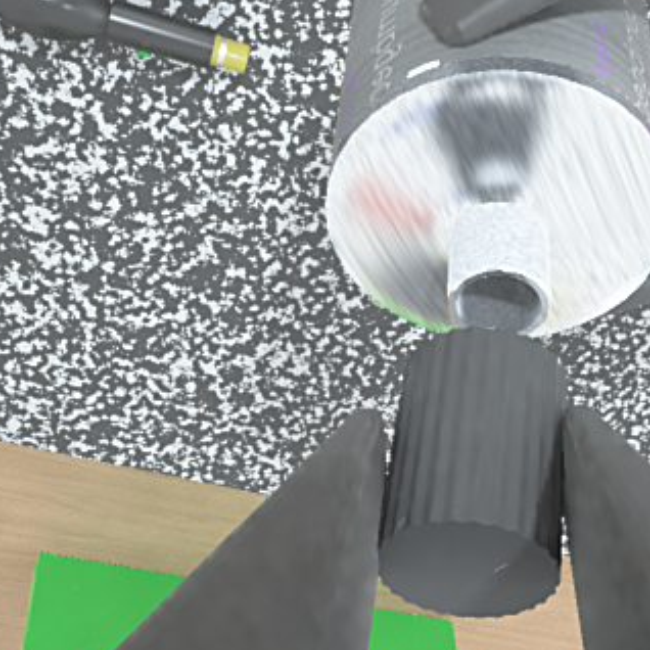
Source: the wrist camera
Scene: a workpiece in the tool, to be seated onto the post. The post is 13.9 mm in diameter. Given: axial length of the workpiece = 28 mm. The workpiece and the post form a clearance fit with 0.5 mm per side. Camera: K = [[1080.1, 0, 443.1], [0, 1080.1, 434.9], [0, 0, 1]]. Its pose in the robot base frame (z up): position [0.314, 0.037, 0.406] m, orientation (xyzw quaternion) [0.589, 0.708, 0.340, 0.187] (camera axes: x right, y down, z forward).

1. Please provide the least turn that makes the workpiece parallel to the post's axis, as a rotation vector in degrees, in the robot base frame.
[-4, -1, 1]

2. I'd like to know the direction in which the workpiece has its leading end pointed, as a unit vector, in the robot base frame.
[-0.17, 0.20, -0.97]

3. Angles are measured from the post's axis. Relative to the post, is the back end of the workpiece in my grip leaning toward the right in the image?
No

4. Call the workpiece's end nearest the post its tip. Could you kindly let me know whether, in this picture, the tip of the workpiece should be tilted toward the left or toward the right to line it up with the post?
The tip should be tilted toward the left.

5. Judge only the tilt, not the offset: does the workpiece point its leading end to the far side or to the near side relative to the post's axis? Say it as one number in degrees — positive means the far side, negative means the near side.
0.4

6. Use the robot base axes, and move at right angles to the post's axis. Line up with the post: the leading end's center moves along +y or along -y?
+y
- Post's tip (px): (499, 306)
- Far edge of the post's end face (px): (498, 341)
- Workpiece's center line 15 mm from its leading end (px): (475, 480)
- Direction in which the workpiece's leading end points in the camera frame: [0.10, -0.79, 0.61]
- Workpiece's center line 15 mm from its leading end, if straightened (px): (484, 480)
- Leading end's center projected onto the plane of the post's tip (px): (485, 304)
